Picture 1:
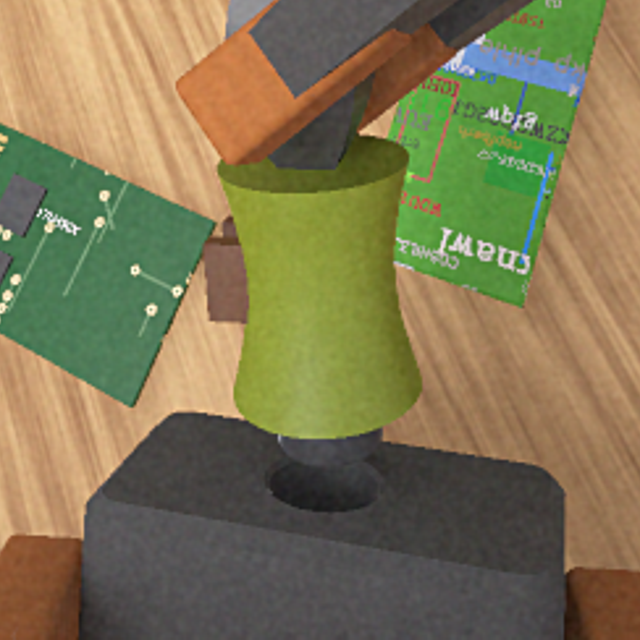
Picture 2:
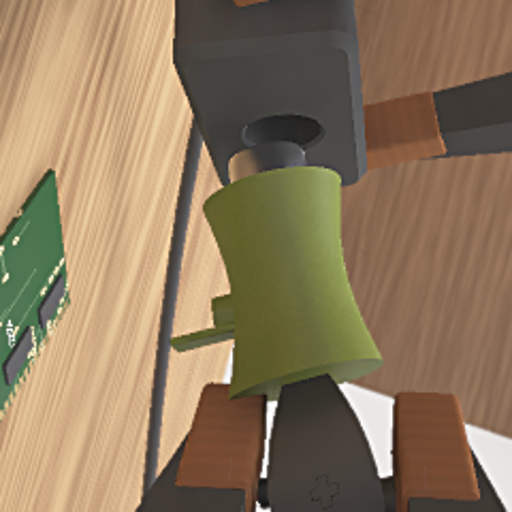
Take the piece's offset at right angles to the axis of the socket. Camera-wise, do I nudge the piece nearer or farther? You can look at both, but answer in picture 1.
nearer
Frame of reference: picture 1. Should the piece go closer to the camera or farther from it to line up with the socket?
Closer
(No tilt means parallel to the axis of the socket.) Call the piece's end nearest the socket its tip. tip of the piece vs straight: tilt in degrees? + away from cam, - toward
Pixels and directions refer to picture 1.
+7°
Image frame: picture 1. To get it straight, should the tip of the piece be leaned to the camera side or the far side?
Lean it 7° to the camera side.
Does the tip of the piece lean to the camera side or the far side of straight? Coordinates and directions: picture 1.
It leans to the far side, by 7°.
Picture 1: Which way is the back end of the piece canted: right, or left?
It's canted left.
